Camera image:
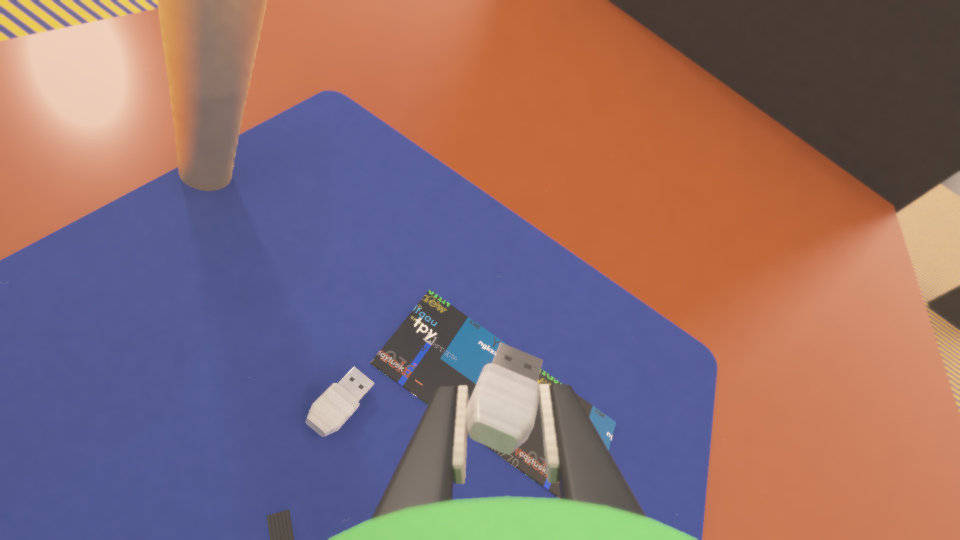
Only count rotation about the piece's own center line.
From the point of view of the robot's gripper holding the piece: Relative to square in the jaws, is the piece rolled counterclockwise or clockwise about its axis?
clockwise
